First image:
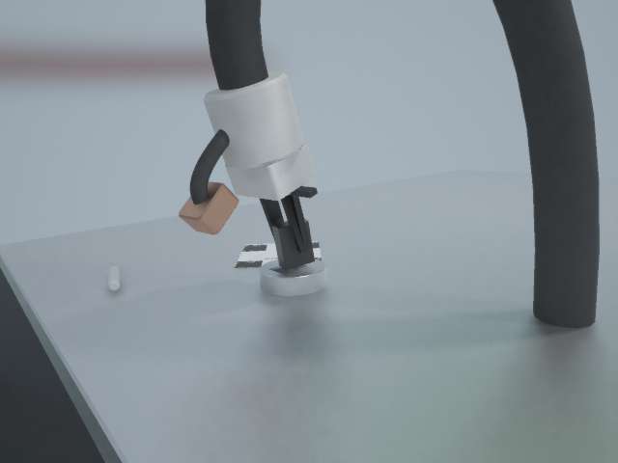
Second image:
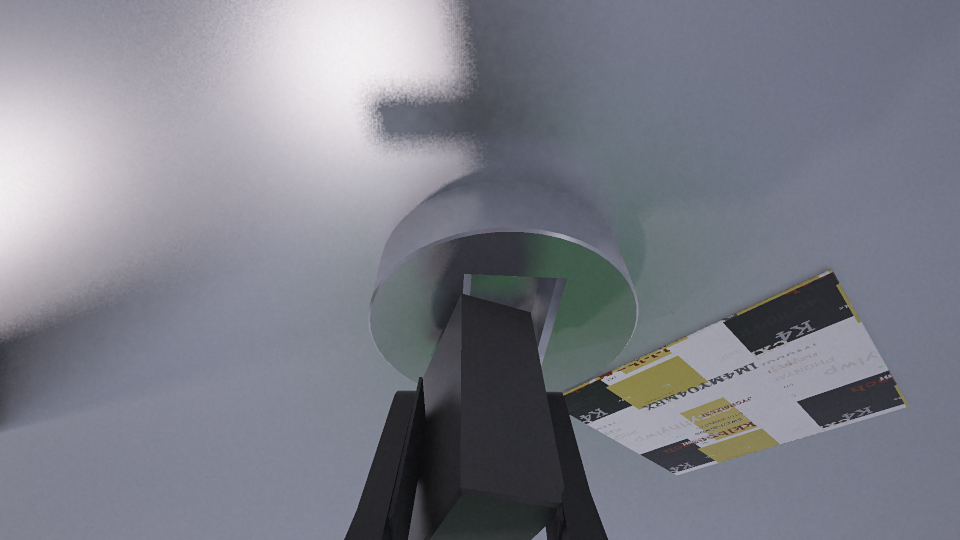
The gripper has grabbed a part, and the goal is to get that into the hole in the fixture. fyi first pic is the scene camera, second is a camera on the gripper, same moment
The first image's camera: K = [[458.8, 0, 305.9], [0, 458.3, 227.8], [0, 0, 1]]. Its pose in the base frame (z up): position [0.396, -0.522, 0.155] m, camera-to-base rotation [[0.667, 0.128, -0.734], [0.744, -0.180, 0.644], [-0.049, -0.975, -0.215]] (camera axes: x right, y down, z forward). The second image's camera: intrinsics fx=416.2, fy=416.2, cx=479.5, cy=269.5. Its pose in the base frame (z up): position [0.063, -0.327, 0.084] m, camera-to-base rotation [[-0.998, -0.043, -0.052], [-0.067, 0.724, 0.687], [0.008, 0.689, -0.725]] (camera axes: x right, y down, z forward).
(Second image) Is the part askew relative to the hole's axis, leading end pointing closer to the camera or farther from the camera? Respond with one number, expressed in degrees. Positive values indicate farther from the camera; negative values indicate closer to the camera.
+7
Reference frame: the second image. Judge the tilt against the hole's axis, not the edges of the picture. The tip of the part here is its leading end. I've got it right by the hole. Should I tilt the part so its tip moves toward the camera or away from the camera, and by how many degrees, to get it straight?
Tip toward the camera, 7°
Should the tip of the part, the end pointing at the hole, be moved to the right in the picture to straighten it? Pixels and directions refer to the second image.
Yes
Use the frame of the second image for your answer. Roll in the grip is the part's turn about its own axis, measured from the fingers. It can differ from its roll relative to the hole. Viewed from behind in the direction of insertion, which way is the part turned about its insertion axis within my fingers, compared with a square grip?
Clockwise
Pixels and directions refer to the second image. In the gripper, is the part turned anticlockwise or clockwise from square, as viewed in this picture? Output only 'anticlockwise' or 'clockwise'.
clockwise
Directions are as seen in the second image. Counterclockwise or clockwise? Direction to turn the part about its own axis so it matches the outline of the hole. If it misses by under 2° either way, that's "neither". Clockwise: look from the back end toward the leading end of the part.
counterclockwise
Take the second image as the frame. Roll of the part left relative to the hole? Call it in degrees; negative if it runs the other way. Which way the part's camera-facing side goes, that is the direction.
-17
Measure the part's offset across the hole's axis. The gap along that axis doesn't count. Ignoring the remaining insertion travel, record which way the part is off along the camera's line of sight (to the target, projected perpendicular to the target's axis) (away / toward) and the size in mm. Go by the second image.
Away, 1.0 mm
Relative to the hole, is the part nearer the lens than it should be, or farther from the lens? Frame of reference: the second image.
Farther
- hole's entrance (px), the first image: [290, 267]
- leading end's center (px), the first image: [297, 263]
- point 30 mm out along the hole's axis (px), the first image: [288, 238]
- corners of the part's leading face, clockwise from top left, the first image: [280, 266], [307, 257], [314, 261], [286, 270]
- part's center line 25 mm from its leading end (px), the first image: [293, 240]
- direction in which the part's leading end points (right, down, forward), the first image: [0.15, 0.95, 0.28]
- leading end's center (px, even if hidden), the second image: [472, 347]
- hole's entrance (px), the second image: [506, 329]
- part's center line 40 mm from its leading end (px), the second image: [476, 521]
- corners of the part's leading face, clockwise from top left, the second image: [463, 294], [527, 311], [479, 391], [423, 379]
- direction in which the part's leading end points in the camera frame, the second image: [-0.03, -0.59, 0.81]
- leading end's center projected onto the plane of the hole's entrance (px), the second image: [472, 333]
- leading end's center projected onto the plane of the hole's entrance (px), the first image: [297, 268]
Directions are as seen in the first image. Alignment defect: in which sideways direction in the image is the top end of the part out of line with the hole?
Left
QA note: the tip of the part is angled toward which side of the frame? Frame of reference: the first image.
Right
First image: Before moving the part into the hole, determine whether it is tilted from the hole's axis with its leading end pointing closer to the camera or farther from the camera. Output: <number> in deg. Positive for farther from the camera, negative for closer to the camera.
+4
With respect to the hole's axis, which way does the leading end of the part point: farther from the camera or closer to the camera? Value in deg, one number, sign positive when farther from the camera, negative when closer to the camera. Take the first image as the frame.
+4
